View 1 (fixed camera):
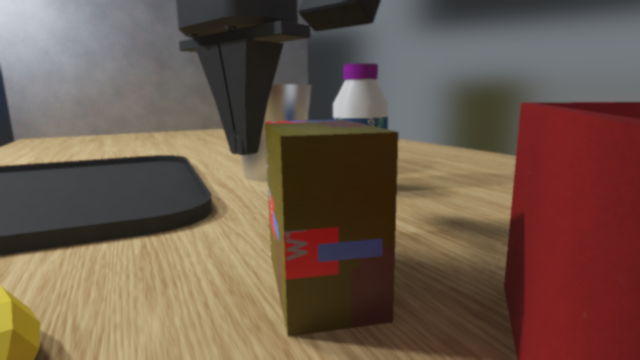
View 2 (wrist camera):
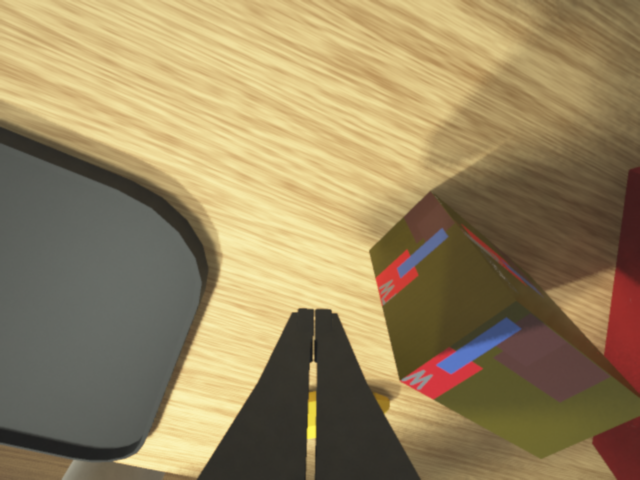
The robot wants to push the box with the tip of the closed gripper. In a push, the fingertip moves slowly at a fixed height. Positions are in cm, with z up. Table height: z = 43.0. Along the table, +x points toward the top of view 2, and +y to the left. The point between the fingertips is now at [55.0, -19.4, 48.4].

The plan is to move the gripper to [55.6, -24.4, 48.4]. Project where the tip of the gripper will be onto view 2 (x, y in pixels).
[460, 306]

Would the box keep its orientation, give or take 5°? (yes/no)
no

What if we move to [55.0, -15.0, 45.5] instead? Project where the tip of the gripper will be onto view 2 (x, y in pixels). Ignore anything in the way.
[211, 268]

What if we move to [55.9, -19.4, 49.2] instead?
[313, 314]

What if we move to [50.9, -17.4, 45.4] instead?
[274, 335]

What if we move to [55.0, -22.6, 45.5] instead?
[389, 269]

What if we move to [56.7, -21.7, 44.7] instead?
[368, 224]

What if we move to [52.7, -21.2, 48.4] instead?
[360, 362]
